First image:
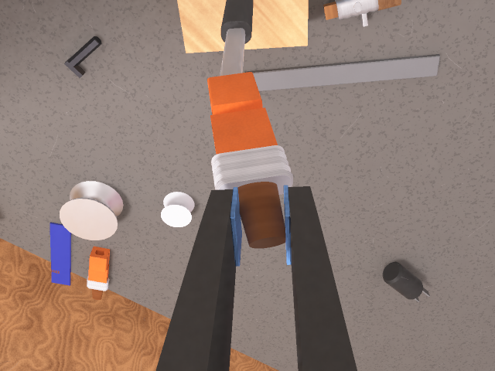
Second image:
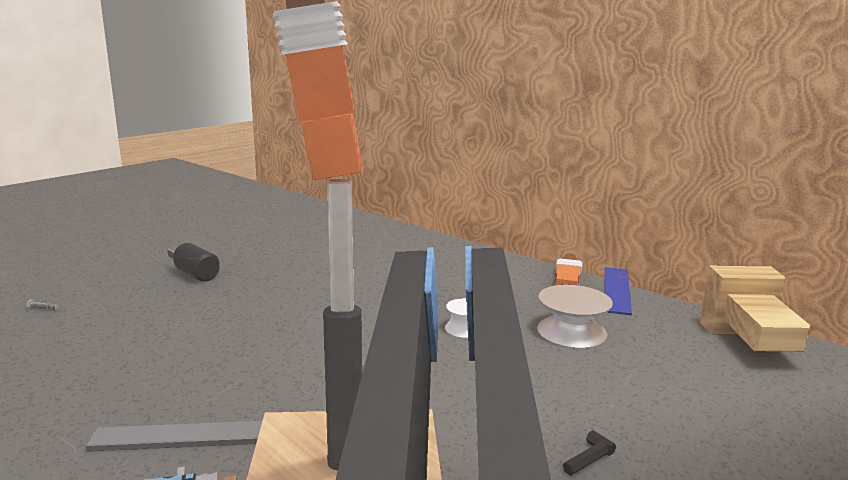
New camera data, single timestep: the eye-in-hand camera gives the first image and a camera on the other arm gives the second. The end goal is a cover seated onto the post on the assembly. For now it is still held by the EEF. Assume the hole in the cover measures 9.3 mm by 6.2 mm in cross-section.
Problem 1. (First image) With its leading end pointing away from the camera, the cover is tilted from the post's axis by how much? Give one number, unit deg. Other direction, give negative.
0

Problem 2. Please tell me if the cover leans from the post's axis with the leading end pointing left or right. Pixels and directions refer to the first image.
left

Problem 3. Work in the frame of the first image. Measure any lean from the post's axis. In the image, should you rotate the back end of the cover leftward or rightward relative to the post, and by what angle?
Leftward, 10°

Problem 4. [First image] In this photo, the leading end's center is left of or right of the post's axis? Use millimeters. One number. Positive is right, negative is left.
0.9

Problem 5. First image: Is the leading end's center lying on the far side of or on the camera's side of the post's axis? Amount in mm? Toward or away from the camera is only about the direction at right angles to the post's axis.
far side, 1.7 mm

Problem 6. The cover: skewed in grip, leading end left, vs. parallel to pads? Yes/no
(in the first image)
yes

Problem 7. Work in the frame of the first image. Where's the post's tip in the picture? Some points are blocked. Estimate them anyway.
(230, 83)

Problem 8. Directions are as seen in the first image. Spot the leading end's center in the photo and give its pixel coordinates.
(231, 90)

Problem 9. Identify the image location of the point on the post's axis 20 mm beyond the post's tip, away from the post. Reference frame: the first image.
(227, 110)

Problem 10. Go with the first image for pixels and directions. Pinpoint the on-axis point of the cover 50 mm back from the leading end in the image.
(251, 173)

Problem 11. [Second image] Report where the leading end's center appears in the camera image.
(338, 172)

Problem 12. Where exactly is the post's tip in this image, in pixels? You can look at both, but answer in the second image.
(339, 180)

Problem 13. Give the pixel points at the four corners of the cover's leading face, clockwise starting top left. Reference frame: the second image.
(316, 172), (362, 165), (361, 172), (312, 180)

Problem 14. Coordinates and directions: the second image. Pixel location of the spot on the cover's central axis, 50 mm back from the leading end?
(310, 28)

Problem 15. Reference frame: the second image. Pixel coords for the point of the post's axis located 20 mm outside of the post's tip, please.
(338, 124)

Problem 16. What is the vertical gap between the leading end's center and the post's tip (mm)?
2.3 mm

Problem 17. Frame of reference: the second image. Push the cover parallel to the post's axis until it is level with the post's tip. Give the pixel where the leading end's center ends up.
(338, 179)

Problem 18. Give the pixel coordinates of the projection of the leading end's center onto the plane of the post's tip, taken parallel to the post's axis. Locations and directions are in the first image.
(231, 88)

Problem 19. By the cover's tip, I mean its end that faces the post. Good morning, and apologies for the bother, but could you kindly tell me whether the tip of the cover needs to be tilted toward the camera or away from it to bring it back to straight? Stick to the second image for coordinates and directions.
Away

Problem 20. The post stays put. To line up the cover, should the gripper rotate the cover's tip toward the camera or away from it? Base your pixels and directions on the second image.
Rotate the tip 3° away from the camera.
